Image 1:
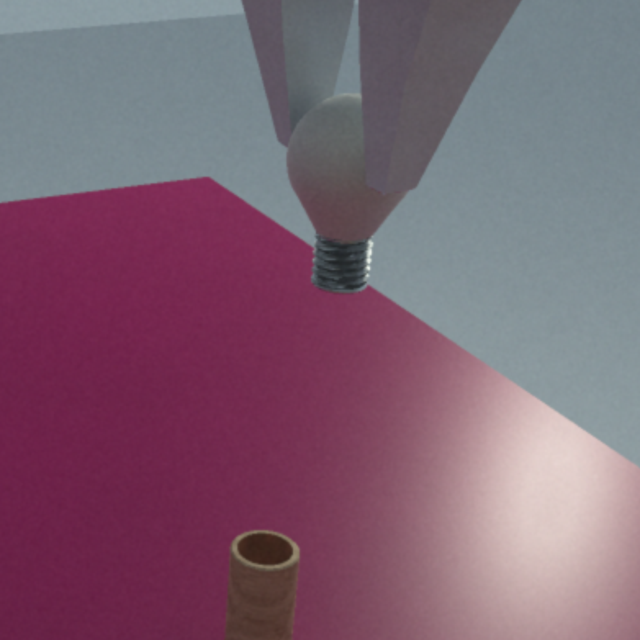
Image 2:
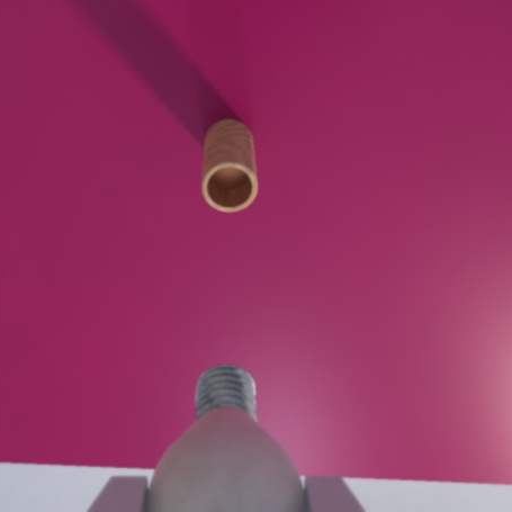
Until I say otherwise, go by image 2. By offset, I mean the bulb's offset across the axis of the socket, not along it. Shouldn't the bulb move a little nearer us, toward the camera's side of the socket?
Yes
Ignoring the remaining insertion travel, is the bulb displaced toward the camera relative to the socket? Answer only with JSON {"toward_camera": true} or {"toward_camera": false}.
{"toward_camera": false}
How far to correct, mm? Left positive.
-1.4 mm
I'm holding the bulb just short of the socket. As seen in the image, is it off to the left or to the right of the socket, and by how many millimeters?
To the left, 1.4 mm
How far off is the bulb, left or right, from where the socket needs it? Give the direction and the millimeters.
1.4 mm left
